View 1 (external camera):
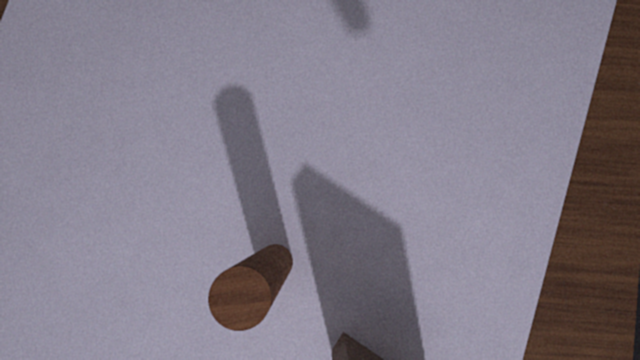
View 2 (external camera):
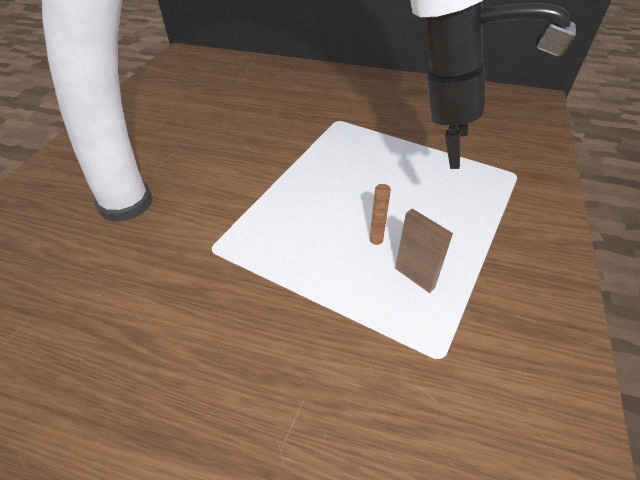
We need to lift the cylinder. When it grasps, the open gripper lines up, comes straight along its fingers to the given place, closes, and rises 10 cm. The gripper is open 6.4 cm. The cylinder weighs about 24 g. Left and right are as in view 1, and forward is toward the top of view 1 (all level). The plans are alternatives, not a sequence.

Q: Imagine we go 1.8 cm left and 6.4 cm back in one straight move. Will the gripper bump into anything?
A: No

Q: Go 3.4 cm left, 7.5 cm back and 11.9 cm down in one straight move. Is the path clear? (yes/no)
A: no

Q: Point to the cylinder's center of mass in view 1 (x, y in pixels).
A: (262, 275)

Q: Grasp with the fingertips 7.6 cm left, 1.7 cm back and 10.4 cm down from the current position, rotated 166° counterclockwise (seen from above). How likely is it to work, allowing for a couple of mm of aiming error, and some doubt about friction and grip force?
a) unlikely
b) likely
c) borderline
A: a

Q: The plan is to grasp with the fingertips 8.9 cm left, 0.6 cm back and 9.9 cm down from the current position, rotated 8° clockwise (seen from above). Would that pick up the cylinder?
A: Yes

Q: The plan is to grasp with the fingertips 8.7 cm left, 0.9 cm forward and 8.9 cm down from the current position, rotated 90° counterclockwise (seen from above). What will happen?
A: A finger catches its edge, and pushes it aside.
